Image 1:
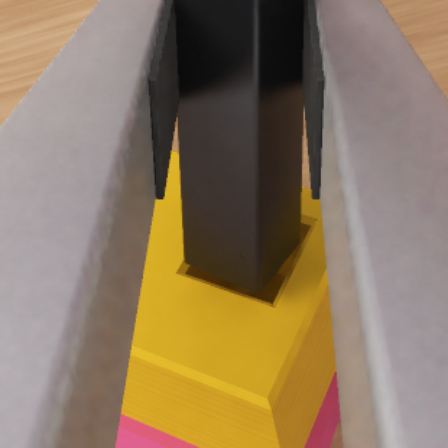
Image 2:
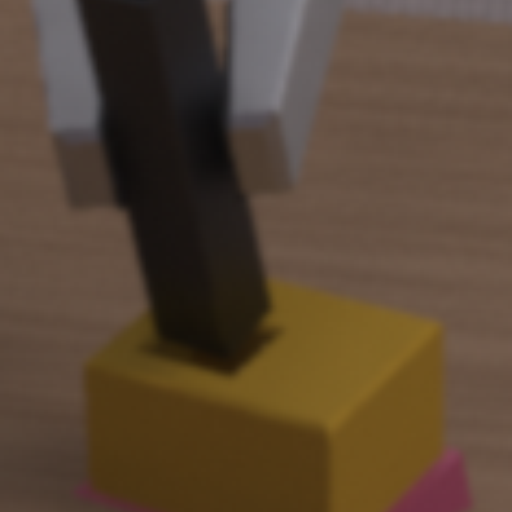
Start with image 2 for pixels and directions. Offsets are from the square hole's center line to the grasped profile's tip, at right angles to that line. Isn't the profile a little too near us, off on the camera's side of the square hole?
No
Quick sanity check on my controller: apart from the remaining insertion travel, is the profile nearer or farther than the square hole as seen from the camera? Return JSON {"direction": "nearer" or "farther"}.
{"direction": "farther"}
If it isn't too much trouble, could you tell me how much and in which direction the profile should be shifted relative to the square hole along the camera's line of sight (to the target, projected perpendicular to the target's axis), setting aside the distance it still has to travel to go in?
2.4 mm toward the camera
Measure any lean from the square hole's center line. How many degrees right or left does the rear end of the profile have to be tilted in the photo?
8° right.
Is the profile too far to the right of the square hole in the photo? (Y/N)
Y
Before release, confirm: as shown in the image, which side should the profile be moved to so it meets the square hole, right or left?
Left
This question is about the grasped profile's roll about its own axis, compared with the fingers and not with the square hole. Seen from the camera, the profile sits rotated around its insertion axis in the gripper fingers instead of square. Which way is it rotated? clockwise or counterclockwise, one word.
clockwise
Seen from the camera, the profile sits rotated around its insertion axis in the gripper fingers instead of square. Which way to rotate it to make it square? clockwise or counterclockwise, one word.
counterclockwise
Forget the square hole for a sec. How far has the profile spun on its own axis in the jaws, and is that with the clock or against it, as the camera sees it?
30 degrees with the clock
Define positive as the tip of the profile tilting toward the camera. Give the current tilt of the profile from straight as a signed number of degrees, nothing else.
-13
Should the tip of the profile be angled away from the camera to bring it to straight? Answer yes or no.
no
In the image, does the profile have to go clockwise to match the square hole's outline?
No.
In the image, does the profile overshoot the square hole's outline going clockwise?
Yes.
